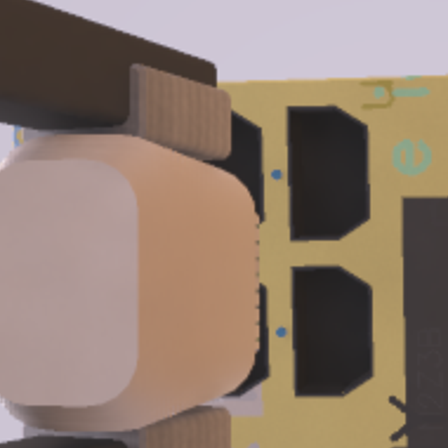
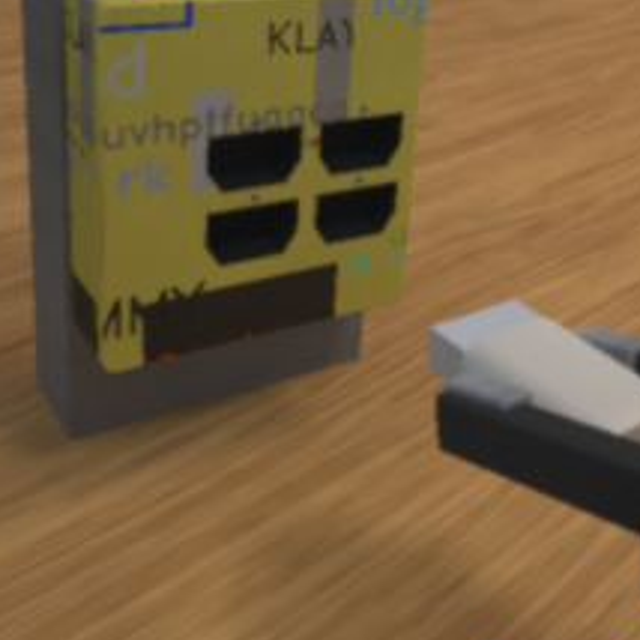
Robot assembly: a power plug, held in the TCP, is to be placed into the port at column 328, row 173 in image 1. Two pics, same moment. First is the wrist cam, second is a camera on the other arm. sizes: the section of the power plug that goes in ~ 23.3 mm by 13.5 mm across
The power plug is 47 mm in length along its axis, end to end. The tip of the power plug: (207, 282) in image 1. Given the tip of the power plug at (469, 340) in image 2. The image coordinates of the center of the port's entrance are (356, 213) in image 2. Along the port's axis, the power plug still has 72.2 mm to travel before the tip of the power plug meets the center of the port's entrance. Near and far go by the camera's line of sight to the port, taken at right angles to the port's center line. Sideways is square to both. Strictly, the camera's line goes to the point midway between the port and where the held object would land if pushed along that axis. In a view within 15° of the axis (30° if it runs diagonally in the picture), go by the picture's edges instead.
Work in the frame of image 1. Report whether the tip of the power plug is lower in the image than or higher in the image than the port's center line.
lower
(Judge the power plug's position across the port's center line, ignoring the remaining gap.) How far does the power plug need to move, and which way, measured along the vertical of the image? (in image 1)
14 mm toward the top
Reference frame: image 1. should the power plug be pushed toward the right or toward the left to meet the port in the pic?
toward the right
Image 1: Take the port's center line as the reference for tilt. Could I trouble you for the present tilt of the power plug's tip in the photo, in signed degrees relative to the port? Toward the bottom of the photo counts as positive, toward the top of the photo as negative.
+5.3°
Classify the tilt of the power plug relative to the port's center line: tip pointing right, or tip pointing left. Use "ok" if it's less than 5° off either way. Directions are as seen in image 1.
ok
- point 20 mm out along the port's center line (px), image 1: (308, 173)
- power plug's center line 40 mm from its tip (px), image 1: (88, 282)
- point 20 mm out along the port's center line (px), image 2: (395, 243)
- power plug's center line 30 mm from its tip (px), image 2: (569, 410)
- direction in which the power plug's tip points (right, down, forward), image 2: [-0.67, -0.33, 0.66]
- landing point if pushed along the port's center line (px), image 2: (311, 209)
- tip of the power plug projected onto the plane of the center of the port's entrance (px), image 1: (311, 247)
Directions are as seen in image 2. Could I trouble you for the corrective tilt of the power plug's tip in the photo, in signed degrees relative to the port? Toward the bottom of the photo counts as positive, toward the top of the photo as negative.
-3.3°
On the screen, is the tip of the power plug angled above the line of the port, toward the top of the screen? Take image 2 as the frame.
No
